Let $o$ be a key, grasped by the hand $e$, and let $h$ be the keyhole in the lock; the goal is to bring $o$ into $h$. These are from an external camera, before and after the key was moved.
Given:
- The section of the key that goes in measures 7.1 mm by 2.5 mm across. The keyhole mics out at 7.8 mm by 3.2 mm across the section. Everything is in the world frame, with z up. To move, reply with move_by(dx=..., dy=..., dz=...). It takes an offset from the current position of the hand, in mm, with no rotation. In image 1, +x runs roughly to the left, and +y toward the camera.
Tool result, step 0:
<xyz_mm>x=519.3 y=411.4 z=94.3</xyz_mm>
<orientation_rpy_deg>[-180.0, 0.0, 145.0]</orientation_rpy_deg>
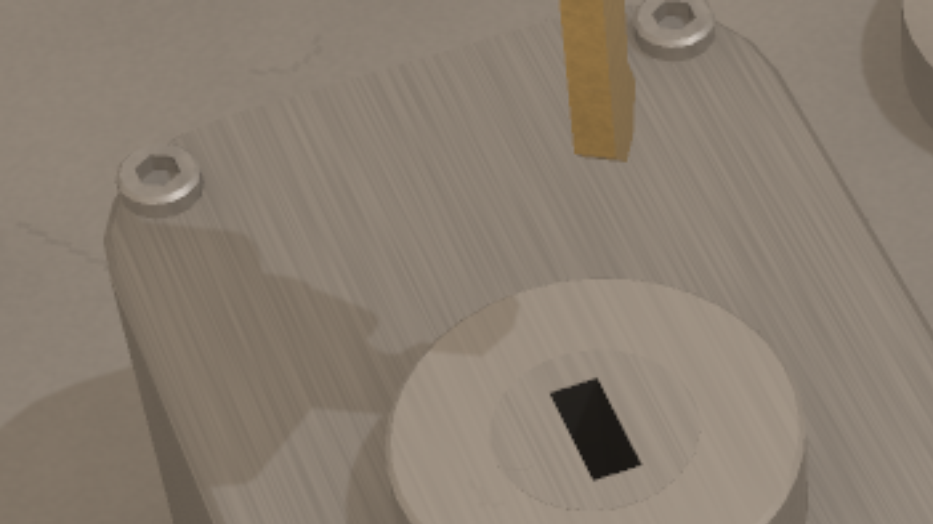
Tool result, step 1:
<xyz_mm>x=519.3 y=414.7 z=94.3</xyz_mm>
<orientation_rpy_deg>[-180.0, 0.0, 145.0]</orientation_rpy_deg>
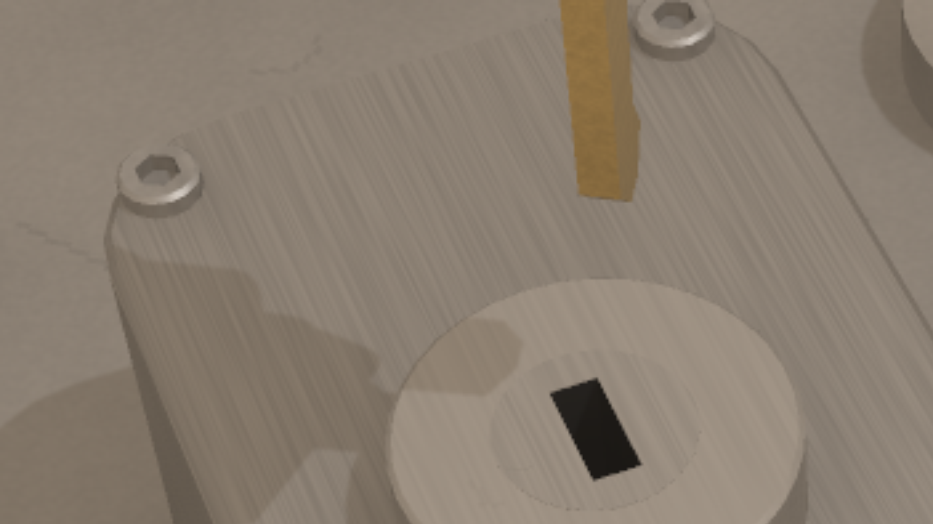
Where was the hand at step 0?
x=519.3 y=411.4 z=94.3
